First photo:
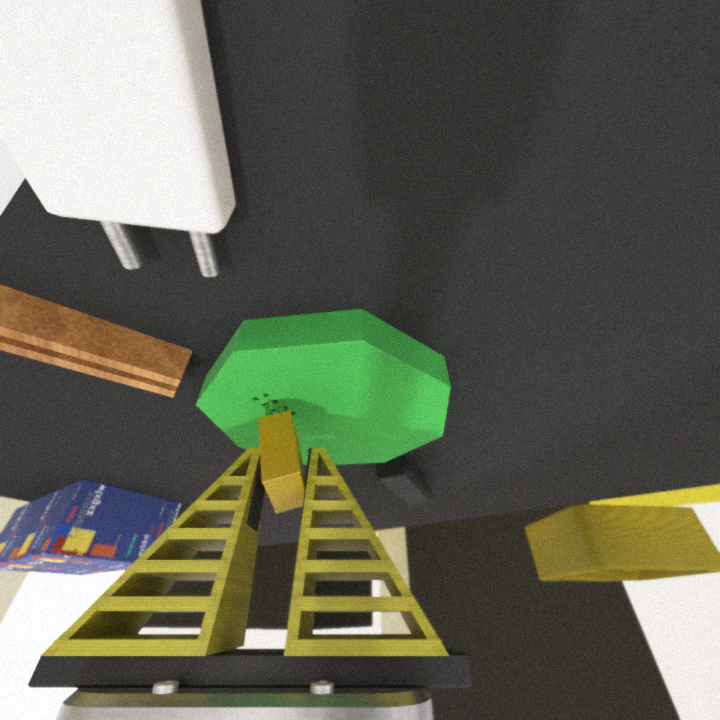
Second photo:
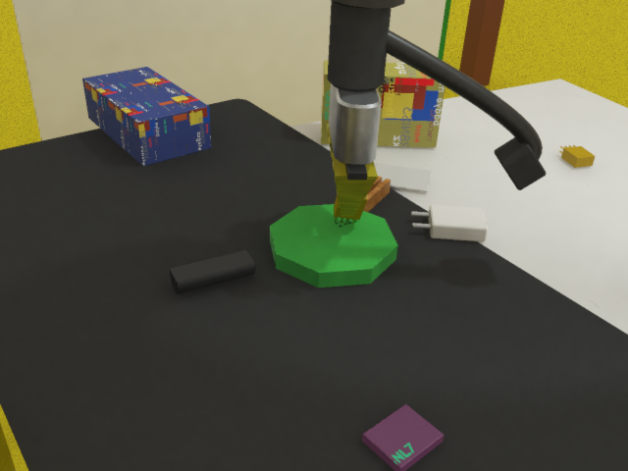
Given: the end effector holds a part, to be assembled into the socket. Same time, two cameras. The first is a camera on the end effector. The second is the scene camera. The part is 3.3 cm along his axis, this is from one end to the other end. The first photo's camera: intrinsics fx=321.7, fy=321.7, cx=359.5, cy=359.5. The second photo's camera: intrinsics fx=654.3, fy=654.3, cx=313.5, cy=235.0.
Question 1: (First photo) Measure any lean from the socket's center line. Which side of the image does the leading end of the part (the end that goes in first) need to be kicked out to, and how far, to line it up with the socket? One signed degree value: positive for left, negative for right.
-13°
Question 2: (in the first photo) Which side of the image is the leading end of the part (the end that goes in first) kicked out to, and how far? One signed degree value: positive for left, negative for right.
13°
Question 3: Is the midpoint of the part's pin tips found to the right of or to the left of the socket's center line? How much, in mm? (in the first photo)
1.8 mm right
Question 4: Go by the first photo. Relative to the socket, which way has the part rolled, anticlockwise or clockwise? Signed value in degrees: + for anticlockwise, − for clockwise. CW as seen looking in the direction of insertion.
-30
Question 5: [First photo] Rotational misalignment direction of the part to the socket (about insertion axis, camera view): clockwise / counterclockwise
clockwise
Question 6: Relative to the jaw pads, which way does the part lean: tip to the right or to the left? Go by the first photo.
Left
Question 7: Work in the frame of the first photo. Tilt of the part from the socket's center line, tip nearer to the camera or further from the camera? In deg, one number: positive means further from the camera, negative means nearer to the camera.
14
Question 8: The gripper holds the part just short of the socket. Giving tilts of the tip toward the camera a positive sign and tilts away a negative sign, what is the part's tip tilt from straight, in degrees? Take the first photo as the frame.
-14°
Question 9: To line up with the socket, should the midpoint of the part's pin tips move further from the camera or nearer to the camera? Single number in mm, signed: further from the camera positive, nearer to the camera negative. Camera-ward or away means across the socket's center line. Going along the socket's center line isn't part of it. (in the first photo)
-1.7
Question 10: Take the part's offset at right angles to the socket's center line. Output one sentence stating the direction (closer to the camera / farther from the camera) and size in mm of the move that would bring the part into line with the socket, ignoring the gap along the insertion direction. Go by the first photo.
Move it 1.7 mm closer to the camera.
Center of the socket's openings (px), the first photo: (274, 406)
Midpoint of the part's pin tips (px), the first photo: (278, 415)
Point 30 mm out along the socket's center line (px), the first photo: (259, 486)
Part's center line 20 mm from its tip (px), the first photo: (283, 459)
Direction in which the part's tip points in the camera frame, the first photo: [-0.27, -0.64, 0.72]
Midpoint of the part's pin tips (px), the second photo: (343, 220)
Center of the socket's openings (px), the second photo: (346, 221)
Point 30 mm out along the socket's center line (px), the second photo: (348, 190)
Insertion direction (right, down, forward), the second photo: [-0.04, 0.84, 0.54]
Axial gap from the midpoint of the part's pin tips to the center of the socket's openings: 2.4 mm
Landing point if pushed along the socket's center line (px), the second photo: (343, 222)
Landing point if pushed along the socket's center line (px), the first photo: (279, 409)
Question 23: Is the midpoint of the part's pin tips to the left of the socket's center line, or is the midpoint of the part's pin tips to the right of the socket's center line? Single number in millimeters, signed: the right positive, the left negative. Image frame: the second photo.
-2.0
